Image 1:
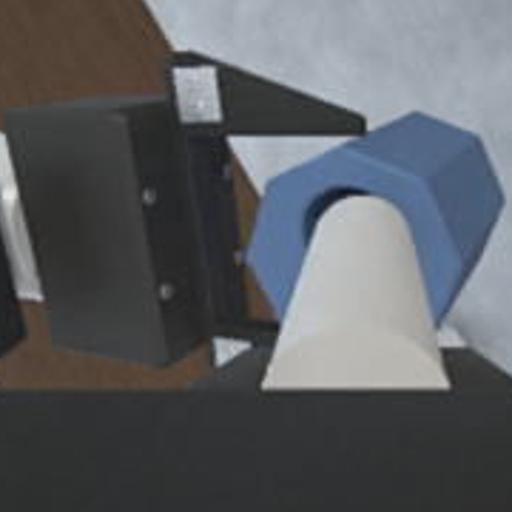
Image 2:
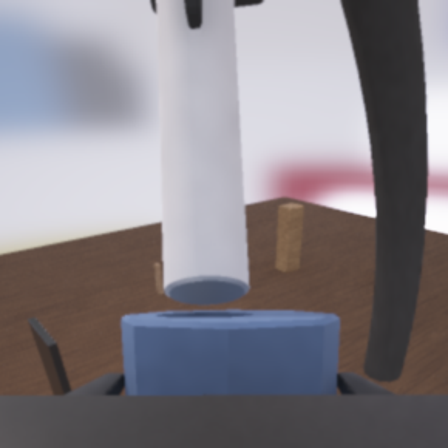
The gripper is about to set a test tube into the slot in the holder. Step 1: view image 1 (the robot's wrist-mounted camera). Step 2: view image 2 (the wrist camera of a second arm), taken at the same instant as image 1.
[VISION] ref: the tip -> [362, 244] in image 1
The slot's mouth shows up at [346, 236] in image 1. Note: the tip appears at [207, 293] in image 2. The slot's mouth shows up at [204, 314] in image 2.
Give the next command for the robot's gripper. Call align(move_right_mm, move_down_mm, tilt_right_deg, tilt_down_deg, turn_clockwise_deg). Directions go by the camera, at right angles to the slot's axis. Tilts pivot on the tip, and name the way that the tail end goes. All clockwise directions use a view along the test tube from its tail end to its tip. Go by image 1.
align(-7.2, 0.2, -18, 4, 0)

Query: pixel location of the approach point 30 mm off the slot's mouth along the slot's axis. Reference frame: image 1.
[307, 267]

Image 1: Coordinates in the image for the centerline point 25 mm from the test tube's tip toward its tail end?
[361, 266]

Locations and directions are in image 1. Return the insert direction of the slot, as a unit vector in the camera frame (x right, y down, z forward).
[0.31, -0.36, 0.88]

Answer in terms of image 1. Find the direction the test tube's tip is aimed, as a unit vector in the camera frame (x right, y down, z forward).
[0.00, -0.31, 0.95]

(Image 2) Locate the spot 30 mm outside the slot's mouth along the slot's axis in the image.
[203, 214]

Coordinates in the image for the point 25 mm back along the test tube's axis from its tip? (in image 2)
[204, 222]

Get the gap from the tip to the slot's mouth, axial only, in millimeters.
6 mm

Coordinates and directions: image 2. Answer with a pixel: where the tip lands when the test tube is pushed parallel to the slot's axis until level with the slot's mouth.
[207, 313]

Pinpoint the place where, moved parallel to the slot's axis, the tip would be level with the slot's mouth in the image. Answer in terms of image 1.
[369, 238]

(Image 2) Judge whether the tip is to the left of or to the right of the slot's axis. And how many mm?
Right, 1 mm

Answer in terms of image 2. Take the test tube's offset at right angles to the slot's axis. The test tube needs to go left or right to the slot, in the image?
Left

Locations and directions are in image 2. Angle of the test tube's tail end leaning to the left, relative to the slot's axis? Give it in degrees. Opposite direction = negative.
1
